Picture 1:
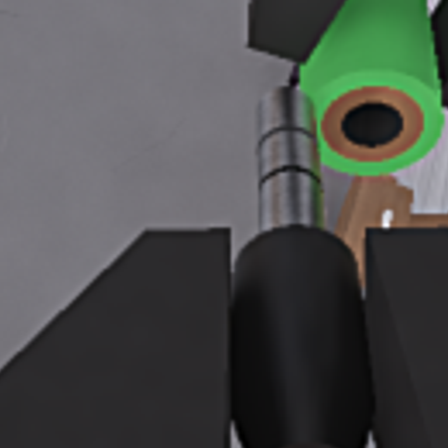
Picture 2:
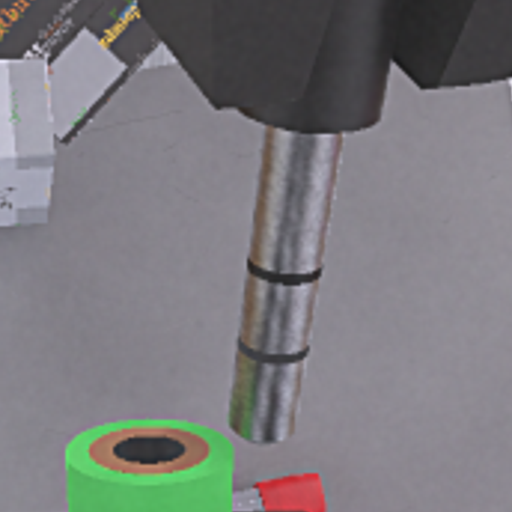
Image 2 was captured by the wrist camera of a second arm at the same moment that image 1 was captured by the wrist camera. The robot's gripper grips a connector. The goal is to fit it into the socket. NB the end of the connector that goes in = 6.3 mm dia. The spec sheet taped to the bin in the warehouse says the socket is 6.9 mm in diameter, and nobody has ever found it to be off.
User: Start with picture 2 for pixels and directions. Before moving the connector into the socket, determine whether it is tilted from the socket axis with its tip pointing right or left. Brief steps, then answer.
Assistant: Tip at (260, 431)
30 mm back along its center line: (307, 108)
If it were straight, that would be at (271, 91)
The difference has a component of 31.9 px right
At about 12.64 px/mm, that's 31.9 / 12.64 = 2.5 mm
Its tail end leans asin(2.5 / 30) = 5° that way, so its tip points left
So: left

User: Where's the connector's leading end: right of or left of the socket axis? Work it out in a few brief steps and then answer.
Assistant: Tip at (260, 431), socket at (149, 449)
Gap along the axis ≈ 1.5 mm
Pushed straight in, it lands at (259, 446)
Its miss has a component of 110.6 px right
Scale that way ≈ 10.68 px/mm
Offset = 110.6 / 10.68 = 10.4 mm
So: right

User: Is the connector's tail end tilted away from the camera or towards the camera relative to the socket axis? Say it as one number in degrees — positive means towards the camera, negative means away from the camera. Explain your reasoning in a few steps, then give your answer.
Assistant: If it were straight, the connector would be seen about 68° from end-on
It's seen about 57° from end-on
Its tail end leans 68 - 57 = 11° towards the camera, so its tip points away from the camera
So: 11

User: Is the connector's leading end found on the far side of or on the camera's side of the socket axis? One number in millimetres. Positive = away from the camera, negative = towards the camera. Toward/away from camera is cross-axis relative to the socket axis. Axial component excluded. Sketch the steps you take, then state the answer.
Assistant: Picture 2: tip at (260, 431), socket at (149, 449)
Picture 1: tip at (285, 108), socket at (372, 124)
Let g be the gap along the axis, d the offset away from picture 2's camera, and s the offset to the right in picture 2
s ≈ 10.4 mm
In picture 2 it looks 1.5 mm out along the axis: 0.92 g + 0.39 d - 0.02 s = 1.5
In picture 1 it looks -9.1 mm across the axis (right is positive): -0.56 d - 0.83 s = -9.1
Solving: g = 1.5 mm, d = 0.8 mm
So: 0.8
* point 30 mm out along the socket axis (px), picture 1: (391, 339)
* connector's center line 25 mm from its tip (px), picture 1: (293, 244)
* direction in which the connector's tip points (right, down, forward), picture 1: [-0.01, -0.56, 0.83]
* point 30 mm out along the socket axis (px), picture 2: (145, 114)
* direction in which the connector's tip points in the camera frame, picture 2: [-0.04, 0.79, 0.61]
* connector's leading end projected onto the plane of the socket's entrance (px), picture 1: (285, 99)

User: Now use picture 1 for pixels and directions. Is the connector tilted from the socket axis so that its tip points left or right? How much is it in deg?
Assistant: 2° left

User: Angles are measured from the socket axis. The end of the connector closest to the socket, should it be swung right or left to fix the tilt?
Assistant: It should be swung right.
